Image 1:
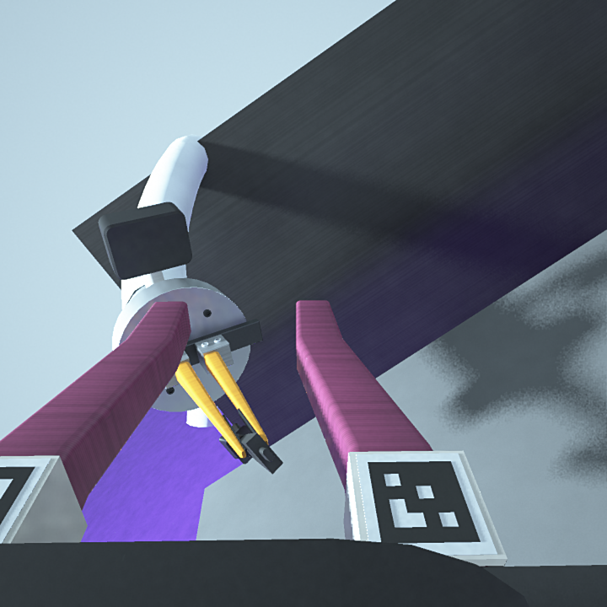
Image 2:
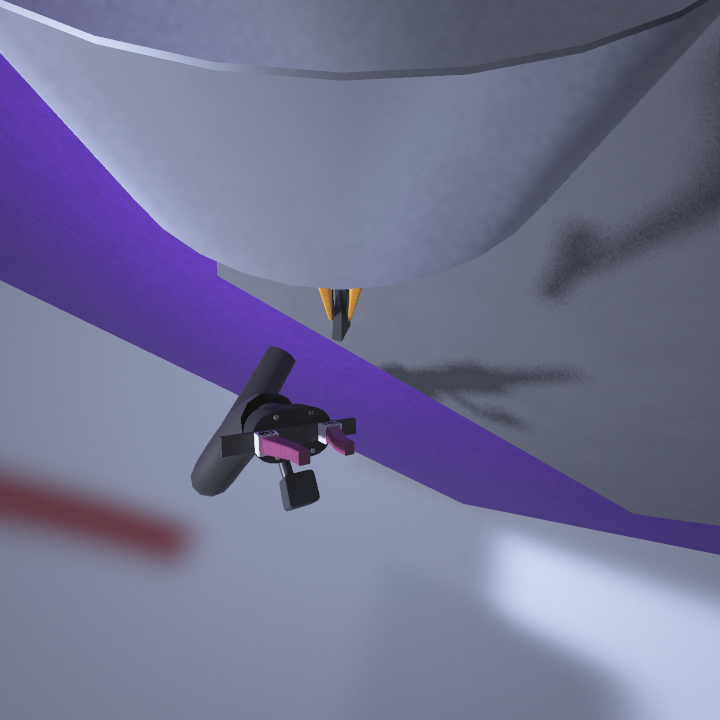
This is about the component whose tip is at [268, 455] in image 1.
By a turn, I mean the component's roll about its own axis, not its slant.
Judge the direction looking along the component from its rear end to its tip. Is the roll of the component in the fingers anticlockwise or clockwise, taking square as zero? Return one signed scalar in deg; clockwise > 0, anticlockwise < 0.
21.4

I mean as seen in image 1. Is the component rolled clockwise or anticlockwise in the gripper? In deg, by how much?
Anticlockwise, 21.4°

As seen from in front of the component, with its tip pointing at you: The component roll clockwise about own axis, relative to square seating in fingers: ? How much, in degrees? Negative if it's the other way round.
-21.4

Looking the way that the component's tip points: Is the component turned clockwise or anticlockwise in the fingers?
Clockwise
